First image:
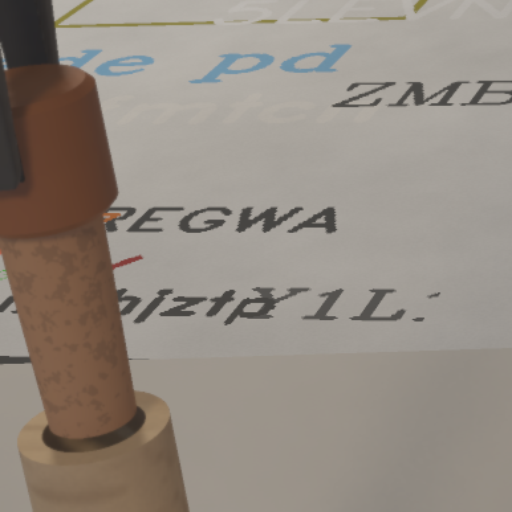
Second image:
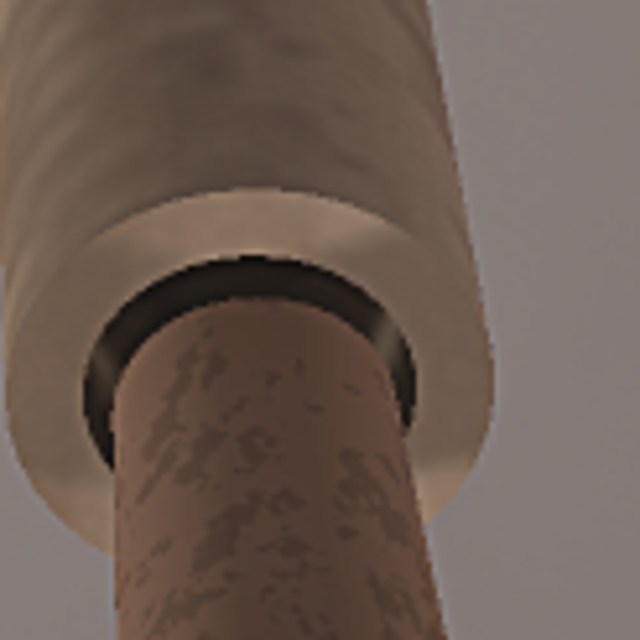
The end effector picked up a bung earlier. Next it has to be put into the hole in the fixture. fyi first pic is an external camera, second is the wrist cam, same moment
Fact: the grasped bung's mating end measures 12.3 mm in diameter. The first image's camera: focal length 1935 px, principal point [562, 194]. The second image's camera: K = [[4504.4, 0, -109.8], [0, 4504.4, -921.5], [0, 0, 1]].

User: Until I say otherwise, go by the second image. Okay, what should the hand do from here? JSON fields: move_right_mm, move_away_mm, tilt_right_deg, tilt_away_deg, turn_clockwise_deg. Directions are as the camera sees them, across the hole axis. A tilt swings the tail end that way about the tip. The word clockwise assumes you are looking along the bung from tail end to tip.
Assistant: {"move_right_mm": -0.1, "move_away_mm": 0.2, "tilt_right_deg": 0, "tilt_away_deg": 0, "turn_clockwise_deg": 0}
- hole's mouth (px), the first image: [93, 426]
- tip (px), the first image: [93, 416]
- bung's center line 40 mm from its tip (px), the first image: [26, 118]
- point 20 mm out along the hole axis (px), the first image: [62, 282]
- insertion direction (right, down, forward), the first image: [0.10, 0.92, 0.38]
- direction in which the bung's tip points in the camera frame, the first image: [0.10, 0.92, 0.39]
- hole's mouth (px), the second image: [249, 393]
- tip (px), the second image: [254, 414]
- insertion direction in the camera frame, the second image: [0.01, -0.38, 0.93]
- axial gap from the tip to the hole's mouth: 1.5 mm
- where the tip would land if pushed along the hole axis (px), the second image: [252, 389]
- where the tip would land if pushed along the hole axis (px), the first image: [95, 426]
